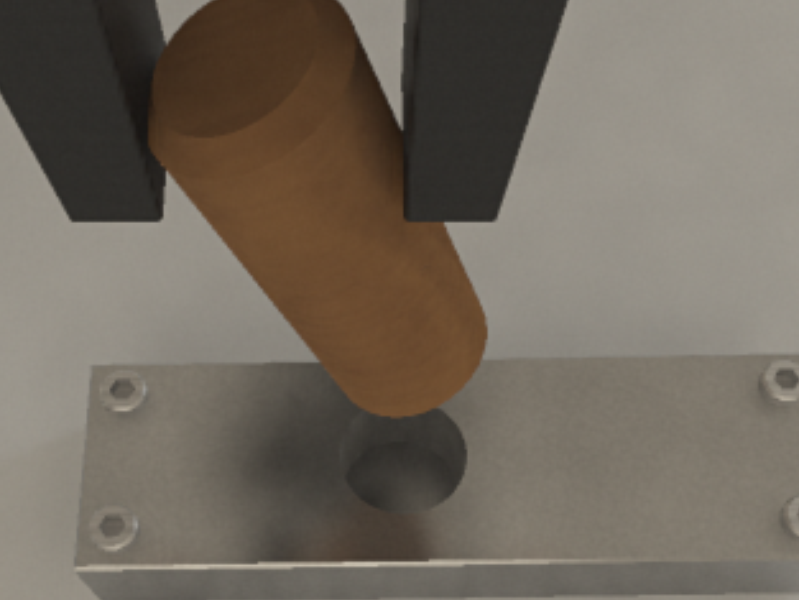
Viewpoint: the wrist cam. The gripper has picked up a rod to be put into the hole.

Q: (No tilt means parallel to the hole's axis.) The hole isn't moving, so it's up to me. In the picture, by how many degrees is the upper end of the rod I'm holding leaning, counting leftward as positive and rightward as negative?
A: 20°
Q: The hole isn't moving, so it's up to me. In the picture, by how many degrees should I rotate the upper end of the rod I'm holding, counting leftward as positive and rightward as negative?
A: -20°
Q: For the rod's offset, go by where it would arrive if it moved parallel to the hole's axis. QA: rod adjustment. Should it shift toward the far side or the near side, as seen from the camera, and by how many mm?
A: Far side, 1.2 mm
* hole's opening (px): (403, 454)
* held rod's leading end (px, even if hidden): (414, 352)
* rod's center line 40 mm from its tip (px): (253, 93)
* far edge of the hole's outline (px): (407, 398)
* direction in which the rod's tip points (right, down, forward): [0.35, 0.31, 0.88]
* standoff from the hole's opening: 29.4 mm
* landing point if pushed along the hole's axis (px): (405, 462)
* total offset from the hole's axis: 1.2 mm
